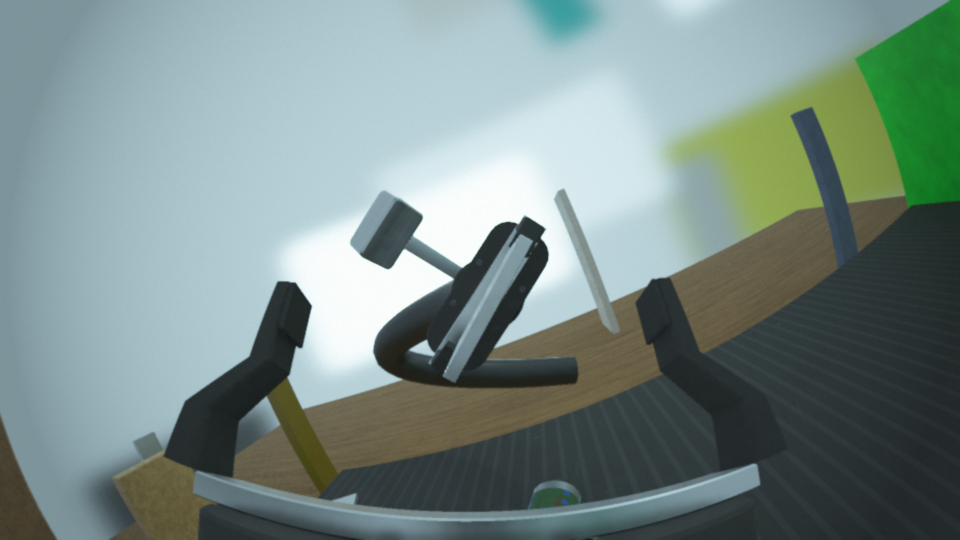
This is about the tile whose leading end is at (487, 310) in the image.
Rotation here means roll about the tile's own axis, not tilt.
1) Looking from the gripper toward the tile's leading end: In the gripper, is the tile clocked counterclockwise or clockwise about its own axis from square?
clockwise

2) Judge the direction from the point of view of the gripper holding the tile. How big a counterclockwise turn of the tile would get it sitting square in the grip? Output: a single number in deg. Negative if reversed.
4
